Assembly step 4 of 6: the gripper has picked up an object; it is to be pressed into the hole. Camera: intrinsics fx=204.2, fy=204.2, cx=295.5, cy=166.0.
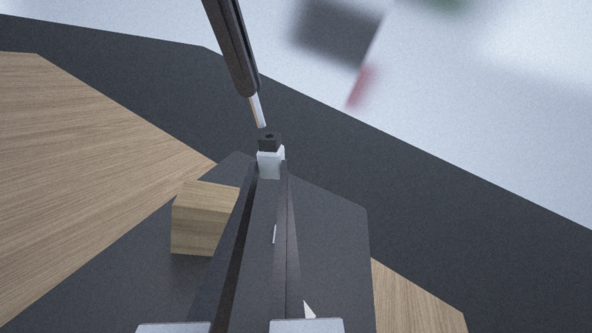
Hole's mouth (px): (269, 135)
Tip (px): (262, 127)
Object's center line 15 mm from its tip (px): (254, 99)
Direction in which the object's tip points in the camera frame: [0.19, 0.83, 0.52]
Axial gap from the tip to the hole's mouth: 1 mm
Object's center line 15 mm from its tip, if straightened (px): (258, 99)
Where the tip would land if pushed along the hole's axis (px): (262, 129)
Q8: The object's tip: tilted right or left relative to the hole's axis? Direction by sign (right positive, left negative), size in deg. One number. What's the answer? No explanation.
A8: 9
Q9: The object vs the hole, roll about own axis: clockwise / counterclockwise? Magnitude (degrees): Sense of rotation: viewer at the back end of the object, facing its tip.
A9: Unclear from this view: somewhere between 35° clockwise and 19° counterclockwise. I'd look again from closer, or from another side.
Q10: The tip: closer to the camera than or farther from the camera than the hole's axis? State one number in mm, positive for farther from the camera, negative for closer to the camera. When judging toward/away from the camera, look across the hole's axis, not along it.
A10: 10
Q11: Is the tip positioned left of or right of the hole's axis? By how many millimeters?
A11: Left, 3 mm
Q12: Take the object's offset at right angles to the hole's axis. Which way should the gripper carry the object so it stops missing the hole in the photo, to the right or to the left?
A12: It should carry it to the right.
